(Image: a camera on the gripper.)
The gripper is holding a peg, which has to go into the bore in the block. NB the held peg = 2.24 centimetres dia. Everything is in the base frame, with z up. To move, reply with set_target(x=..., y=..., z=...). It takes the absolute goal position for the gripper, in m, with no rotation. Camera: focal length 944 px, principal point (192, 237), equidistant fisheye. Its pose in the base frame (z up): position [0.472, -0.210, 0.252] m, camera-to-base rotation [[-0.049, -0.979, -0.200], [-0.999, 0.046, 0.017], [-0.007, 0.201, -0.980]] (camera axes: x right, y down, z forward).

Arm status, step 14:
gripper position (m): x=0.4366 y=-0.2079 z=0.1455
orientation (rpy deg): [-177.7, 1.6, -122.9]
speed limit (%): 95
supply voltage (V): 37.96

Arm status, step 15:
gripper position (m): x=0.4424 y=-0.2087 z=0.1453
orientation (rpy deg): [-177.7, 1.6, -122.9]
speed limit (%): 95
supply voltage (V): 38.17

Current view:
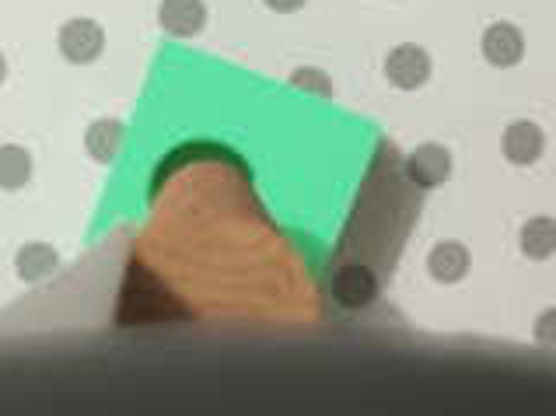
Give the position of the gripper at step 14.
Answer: x=0.4366 y=-0.2079 z=0.1455
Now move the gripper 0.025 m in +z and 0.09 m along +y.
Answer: set_target(x=0.4424, y=-0.1187, z=0.1703)
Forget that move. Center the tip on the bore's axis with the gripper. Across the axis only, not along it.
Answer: set_target(x=0.4418, y=-0.2080, z=0.1453)
